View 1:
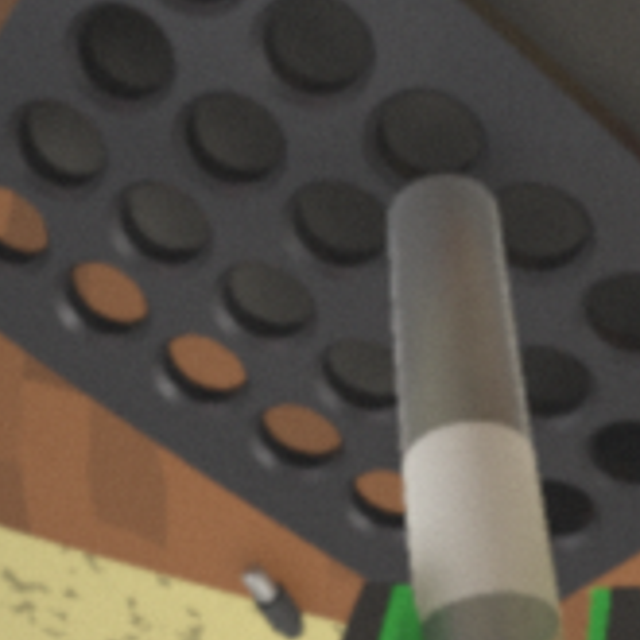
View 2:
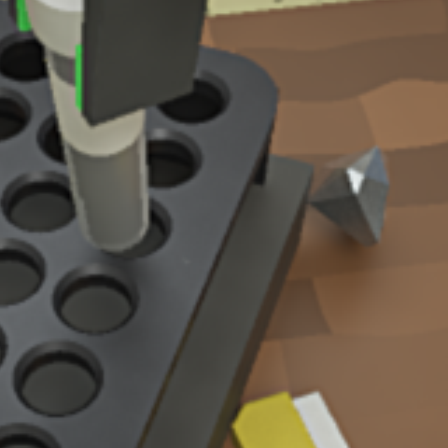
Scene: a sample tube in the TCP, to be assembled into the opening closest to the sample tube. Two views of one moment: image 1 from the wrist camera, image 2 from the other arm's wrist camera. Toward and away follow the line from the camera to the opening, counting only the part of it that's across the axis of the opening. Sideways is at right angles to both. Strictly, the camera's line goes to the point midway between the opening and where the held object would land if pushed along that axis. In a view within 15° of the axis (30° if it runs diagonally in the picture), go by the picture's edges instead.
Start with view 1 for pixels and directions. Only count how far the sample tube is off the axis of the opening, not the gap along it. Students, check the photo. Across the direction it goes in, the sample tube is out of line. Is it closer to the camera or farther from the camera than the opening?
Farther

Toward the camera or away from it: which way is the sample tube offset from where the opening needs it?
Away

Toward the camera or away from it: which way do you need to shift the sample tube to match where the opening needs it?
Toward

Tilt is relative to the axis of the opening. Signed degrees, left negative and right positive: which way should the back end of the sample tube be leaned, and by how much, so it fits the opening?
-16°

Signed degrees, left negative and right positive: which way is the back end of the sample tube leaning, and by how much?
+16°

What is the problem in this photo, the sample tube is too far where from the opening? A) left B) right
B

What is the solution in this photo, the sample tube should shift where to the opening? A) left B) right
A

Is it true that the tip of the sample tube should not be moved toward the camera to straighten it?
Yes
